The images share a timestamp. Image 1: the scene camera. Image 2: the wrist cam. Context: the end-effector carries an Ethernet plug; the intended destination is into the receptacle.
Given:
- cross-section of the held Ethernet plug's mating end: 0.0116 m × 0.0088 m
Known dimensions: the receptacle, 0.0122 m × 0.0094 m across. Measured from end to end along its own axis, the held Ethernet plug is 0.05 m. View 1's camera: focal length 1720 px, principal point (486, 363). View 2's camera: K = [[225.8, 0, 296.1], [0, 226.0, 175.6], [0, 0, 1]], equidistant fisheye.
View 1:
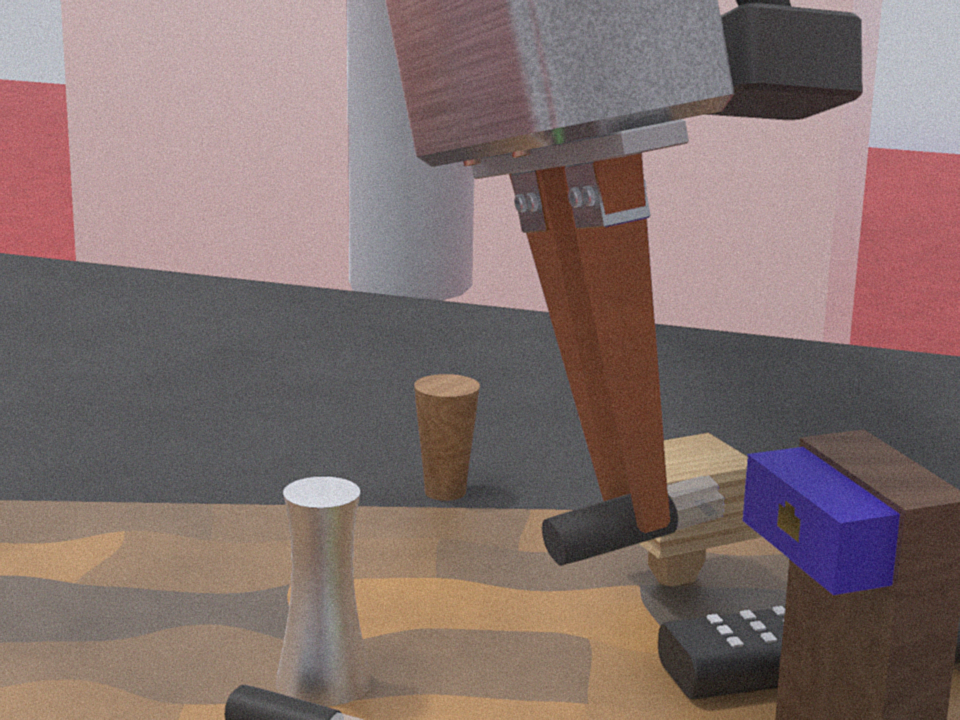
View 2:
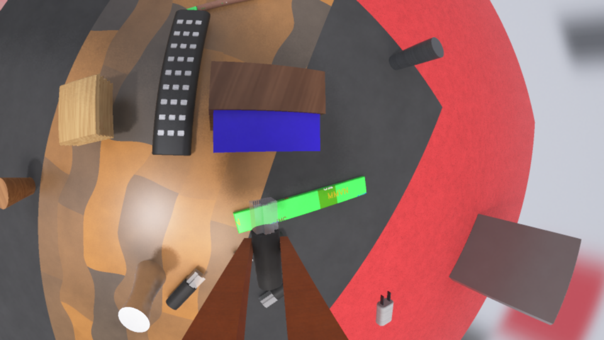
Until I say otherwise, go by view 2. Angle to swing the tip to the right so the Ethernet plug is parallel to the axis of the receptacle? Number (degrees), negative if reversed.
2
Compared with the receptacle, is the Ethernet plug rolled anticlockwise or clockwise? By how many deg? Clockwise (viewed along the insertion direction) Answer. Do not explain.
Clockwise, 10°
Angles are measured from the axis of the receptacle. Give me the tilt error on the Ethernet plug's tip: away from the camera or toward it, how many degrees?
Toward the camera, 7°
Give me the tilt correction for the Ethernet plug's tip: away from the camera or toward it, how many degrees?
Away from the camera, 7°
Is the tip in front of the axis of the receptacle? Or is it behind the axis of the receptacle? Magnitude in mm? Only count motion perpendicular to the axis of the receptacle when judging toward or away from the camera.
In front, 10.4 mm
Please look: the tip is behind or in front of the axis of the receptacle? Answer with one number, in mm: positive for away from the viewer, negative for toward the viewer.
-10.4
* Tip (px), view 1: (713, 495)
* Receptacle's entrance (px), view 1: (788, 522)
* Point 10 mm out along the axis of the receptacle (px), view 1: (757, 527)
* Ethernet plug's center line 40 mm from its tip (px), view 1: (585, 532)
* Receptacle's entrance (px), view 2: (264, 151)
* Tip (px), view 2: (262, 200)
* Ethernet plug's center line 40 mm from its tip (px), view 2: (268, 269)
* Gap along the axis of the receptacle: 22.8 mm
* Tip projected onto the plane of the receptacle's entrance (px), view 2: (261, 151)
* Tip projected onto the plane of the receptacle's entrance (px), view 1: (785, 485)
